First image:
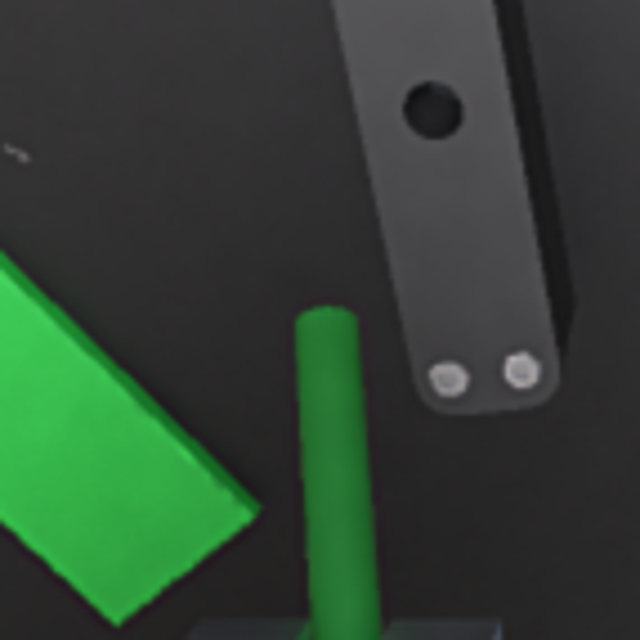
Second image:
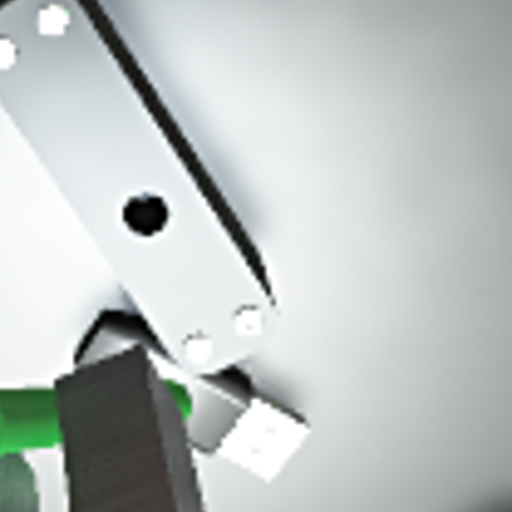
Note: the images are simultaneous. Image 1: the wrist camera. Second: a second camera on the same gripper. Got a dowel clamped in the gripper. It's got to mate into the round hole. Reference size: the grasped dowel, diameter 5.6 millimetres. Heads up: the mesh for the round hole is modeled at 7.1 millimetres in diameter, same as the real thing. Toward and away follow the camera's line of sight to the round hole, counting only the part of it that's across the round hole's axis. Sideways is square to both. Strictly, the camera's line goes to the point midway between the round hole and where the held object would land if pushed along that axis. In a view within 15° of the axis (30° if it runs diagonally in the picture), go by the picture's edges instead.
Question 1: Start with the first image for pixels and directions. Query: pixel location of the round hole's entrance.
(433, 111)
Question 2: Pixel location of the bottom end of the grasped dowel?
(326, 326)
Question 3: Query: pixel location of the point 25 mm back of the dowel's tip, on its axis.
(343, 573)
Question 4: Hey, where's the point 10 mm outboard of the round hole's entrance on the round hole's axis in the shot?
(420, 138)
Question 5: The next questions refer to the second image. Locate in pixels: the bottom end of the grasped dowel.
(169, 403)
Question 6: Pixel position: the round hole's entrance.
(146, 214)
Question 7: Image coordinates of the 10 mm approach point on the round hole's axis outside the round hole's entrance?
(148, 238)
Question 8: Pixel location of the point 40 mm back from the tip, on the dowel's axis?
(23, 419)
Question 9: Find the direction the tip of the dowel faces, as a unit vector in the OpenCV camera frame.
[0.43, 0.09, 0.90]
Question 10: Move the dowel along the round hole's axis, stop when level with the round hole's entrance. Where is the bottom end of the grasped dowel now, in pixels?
(149, 211)
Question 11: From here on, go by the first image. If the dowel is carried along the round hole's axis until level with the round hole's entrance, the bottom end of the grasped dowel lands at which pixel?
(428, 113)
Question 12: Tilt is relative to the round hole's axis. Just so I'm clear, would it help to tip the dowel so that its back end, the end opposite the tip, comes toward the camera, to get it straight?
Yes
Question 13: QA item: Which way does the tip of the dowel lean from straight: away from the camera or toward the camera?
The tip leans 25° toward the camera.
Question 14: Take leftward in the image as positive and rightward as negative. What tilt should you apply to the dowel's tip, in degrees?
-23°
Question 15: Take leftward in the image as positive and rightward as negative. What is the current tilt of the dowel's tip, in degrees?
23°
